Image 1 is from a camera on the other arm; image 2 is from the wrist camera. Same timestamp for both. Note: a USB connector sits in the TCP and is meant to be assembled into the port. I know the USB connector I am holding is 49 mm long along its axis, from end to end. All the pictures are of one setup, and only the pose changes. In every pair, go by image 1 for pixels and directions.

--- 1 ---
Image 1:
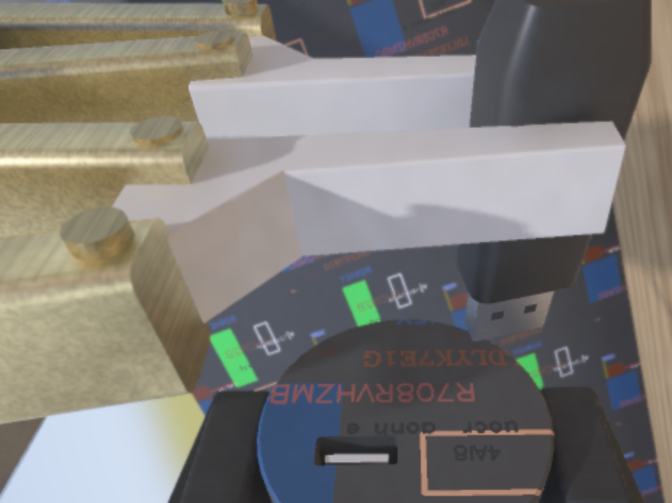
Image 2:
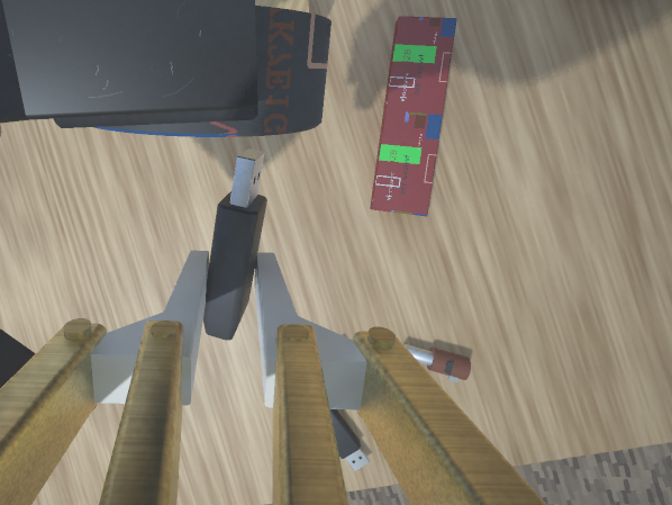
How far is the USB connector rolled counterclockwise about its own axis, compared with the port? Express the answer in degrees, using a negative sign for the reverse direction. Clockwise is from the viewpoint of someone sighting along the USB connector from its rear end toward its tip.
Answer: 14
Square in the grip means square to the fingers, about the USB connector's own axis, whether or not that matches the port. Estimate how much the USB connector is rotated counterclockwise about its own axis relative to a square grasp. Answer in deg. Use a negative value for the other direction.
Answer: 14
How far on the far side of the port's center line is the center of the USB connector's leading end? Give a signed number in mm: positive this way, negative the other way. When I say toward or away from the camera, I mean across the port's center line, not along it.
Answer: 19
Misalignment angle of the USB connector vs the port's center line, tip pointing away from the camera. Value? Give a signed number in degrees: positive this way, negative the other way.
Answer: 7
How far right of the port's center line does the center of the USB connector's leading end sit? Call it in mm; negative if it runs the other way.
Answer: 22
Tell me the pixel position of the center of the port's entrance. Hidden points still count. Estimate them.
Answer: (356, 450)

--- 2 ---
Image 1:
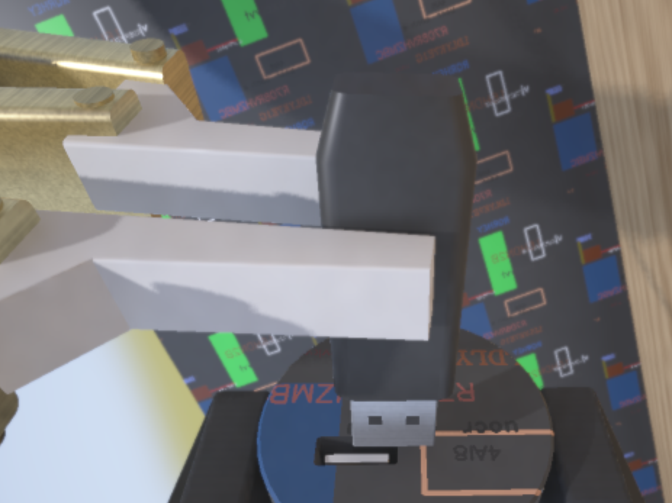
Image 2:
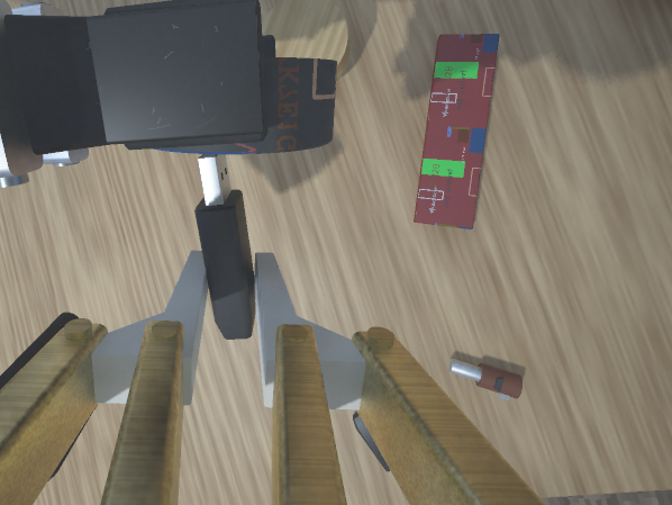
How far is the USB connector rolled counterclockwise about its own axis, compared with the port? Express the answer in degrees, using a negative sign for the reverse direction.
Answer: 1
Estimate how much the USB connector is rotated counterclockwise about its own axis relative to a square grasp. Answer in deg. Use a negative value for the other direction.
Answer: 8
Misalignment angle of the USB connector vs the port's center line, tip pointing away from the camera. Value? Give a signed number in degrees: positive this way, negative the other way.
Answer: -8
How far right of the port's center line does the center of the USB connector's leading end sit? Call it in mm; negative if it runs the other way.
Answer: 6
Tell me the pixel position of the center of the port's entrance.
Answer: (356, 450)

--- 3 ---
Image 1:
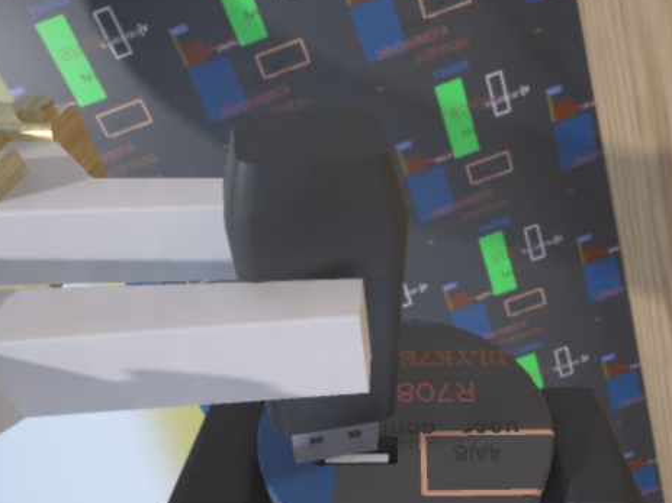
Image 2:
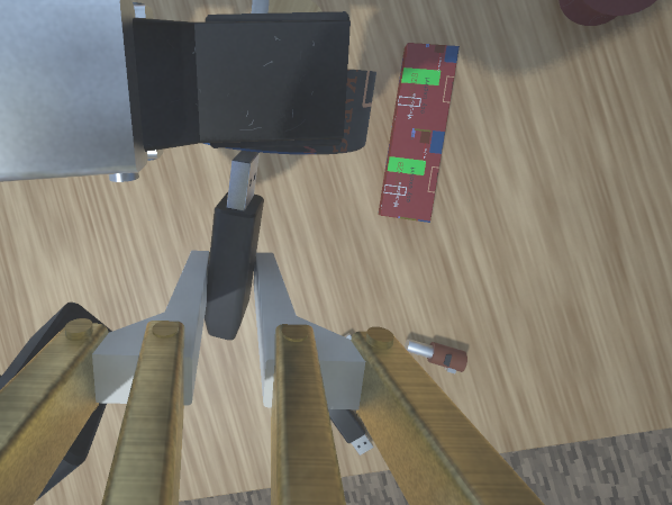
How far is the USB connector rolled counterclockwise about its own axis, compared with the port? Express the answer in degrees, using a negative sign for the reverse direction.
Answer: 12
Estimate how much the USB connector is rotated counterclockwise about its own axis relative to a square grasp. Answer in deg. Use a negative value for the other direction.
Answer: 13
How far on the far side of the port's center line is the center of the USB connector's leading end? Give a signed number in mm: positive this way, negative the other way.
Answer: 0
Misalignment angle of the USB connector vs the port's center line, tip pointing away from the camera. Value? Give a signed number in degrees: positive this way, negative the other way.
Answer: 4
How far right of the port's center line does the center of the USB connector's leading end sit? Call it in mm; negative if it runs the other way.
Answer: -3
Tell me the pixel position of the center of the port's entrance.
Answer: (356, 450)
